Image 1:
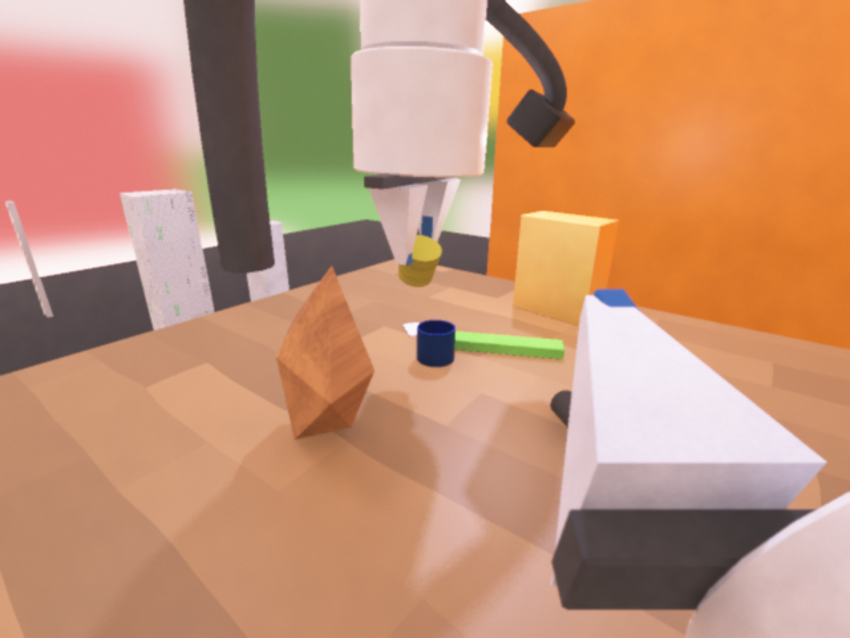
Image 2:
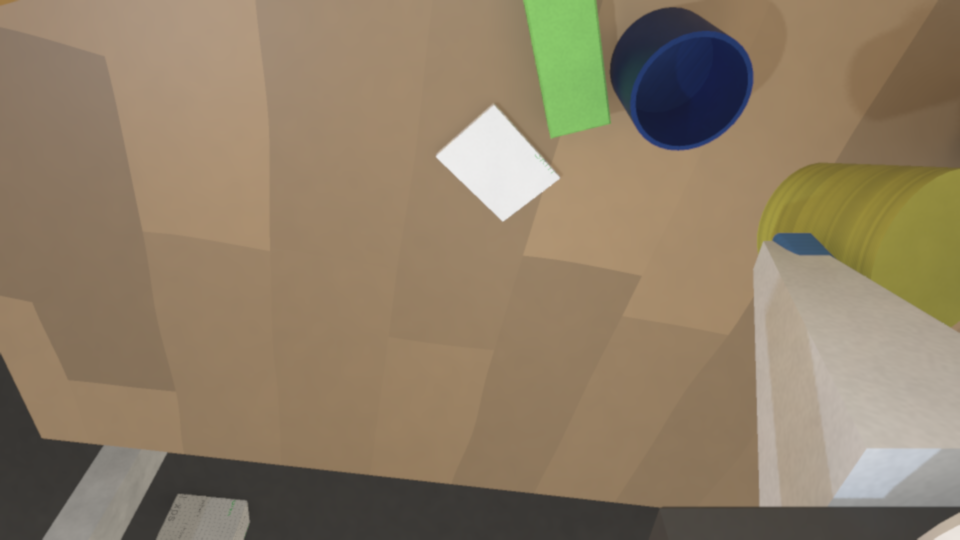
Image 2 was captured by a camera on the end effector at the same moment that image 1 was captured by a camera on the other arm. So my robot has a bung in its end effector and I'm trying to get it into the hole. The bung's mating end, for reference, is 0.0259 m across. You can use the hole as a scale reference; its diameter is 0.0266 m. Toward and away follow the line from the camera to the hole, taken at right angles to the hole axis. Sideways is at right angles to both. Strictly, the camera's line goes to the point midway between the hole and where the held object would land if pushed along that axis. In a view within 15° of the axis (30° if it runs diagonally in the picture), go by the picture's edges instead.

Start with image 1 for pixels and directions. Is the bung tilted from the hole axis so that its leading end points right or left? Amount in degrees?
left, 10°
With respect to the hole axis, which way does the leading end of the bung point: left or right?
left
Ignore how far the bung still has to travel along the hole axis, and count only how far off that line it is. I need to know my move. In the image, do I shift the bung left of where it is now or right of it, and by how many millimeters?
Right of it, 16 mm
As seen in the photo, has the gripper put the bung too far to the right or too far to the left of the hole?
It has put it too far to the left.
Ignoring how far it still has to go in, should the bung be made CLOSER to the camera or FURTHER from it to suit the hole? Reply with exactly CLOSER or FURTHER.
FURTHER
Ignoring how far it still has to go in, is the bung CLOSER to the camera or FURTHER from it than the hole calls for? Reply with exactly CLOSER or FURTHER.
CLOSER
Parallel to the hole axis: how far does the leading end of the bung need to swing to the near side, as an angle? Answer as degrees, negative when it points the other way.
+23
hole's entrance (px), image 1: [436, 326]
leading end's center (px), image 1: [415, 275]
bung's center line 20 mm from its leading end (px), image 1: [420, 252]
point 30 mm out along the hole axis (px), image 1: [437, 288]
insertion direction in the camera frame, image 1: [-0.01, 0.93, 0.38]
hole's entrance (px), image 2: [691, 94]
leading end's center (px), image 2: [809, 226]
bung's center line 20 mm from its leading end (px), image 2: [915, 252]
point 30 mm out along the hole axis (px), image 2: [739, 146]
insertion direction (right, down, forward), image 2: [0.00, -0.60, 0.80]
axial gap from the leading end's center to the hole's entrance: 41 mm
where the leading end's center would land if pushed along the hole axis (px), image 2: [728, 139]
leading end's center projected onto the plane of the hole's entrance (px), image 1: [415, 330]
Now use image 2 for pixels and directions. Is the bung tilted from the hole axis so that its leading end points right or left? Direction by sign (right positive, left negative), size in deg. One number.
-25
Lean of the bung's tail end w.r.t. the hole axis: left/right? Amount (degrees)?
right, 25°
